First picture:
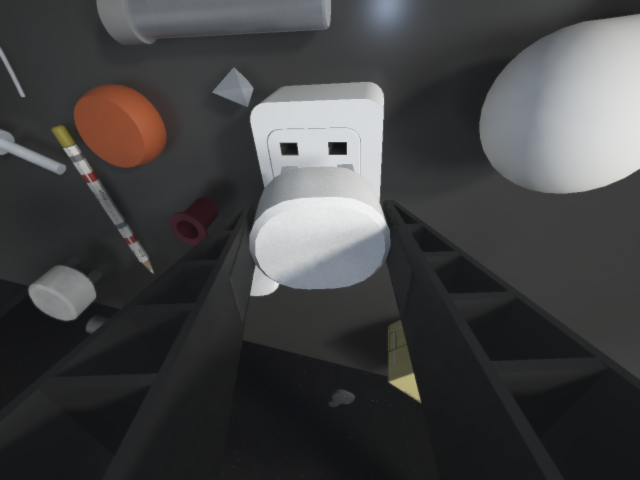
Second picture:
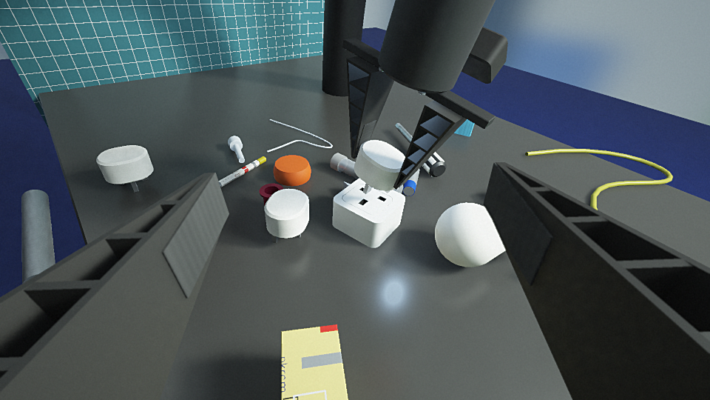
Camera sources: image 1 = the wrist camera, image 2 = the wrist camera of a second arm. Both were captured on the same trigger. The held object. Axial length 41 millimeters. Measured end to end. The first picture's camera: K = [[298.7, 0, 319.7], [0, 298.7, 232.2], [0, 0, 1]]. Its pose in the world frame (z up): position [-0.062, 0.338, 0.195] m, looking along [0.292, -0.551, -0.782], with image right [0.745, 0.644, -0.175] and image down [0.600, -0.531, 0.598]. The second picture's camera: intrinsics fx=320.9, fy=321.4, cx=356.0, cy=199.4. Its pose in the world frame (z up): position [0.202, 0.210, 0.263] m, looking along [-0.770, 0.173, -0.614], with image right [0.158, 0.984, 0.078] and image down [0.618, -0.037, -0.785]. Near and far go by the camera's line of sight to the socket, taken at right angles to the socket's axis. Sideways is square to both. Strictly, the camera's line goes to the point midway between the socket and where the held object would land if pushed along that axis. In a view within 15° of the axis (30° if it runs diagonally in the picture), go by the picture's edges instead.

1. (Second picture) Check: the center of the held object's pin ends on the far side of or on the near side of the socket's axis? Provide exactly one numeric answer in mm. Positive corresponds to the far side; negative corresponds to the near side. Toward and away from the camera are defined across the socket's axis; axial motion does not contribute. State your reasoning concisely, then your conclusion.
The second picture: leading end at [371, 188], socket at [367, 198]
The first picture: leading end at [318, 190], socket at [314, 168]
Let g be the gap along the axis, d the offset away from the second picture's camera, and s the offset to the right in the second picture
s ≈ 2.4 mm
In the second picture it looks 9.9 mm out along the axis: 0.79 g + 0.61 d = 9.9
In the first picture it looks 7.6 mm out along the axis: 0.46 g - 0.49 d - 0.74 s = 7.6
Solving: g = 15.8 mm, d = -4.3 mm
=> -4.3
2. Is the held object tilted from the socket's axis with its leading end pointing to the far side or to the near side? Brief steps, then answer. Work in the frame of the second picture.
Leading end at [371, 188]
30 mm back along its center line: [380, 164]
If it were straight, that would be at [374, 161]
The difference has a component of 1.5 px to the near side
At about 0.58 px/mm, that's 1.5 / 0.58 = 2.6 mm
Its tail end leans asin(2.6 / 30) = 5° that way, so its leading end points to the far side
=> Far side
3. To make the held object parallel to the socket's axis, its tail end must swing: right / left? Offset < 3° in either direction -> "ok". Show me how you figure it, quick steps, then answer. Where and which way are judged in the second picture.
Leading end at [371, 188]
30 mm back along its center line: [380, 164]
If it were straight, that would be at [374, 161]
The difference has a component of 6.1 px right
At about 1.13 px/mm, that's 6.1 / 1.13 = 5.4 mm
Its tail end leans asin(5.4 / 30) = 10° that way, so its leading end points left
=> Left
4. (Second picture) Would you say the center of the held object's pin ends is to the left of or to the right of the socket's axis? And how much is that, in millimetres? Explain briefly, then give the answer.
Leading end at [371, 188], socket at [367, 198]
Gap along the axis ≈ 15.7 mm
Pushed straight in, it lands at [369, 201]
Its miss has a component of 2.4 px right
Scale that way ≈ 1.02 px/mm
Offset = 2.4 / 1.02 = 2.4 mm
=> 2.4 mm right
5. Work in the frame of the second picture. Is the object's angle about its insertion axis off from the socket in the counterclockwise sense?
No.
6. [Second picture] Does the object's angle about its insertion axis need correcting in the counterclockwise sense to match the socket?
Yes.
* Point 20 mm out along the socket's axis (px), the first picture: [305, 189]
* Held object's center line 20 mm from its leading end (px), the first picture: [319, 215]
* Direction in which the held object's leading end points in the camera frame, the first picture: [-0.02, -0.58, 0.81]
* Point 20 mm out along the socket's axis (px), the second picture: [369, 182]
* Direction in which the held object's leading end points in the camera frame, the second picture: [-0.25, 0.70, 0.67]
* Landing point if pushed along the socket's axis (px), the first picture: [324, 173]
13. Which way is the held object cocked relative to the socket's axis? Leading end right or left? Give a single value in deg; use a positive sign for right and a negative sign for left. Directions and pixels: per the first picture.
-10
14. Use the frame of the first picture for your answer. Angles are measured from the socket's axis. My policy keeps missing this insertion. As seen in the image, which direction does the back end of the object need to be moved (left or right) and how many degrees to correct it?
Left, 10 degrees
